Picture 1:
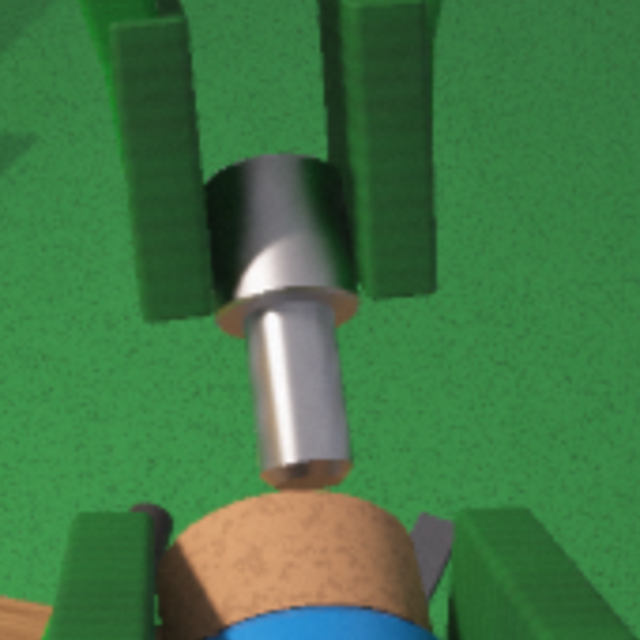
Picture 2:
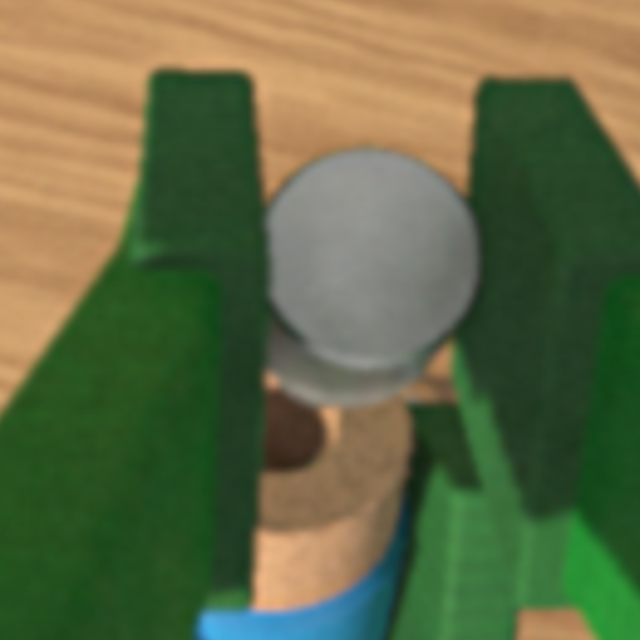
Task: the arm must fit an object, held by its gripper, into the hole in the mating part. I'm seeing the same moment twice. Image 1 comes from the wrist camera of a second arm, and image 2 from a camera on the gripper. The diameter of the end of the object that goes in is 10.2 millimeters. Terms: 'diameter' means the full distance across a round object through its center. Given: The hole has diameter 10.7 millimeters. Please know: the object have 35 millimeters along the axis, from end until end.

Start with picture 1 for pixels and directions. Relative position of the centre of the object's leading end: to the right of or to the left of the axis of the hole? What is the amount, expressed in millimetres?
3.8 mm right
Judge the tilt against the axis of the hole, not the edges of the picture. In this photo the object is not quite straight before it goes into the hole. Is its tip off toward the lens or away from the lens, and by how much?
Away from the lens, 27°
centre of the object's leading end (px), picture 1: [308, 483]
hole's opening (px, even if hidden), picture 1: [285, 571]
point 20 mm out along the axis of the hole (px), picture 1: [263, 427]
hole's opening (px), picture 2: [273, 421]
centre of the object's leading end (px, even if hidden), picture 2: [323, 355]
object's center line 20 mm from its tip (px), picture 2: [347, 304]
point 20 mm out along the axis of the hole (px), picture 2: [287, 283]
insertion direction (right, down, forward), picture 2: [-0.04, 0.81, 0.58]
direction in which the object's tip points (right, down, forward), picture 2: [-0.05, 0.45, 0.89]
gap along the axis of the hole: 10.8 mm
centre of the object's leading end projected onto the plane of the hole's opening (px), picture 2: [313, 426]
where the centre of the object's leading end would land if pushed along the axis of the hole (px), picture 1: [323, 564]
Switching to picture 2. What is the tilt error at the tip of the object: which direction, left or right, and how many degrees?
Left, 3°
